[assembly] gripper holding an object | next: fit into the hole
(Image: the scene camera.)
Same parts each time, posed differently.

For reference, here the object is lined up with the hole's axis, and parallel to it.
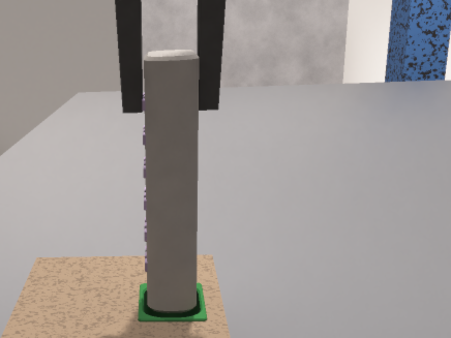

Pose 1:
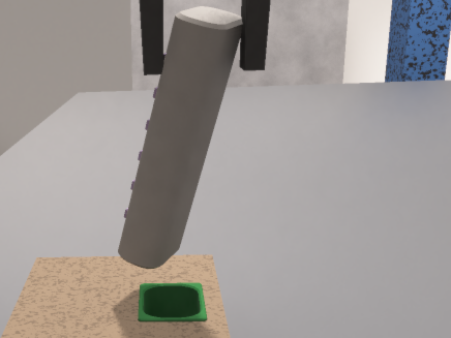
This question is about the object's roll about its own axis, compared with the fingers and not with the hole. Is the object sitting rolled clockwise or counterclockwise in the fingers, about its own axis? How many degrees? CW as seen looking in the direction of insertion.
23 deg clockwise
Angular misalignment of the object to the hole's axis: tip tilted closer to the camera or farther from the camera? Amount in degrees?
9 deg farther
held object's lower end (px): [148, 251]
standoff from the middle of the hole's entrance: 16.5 mm
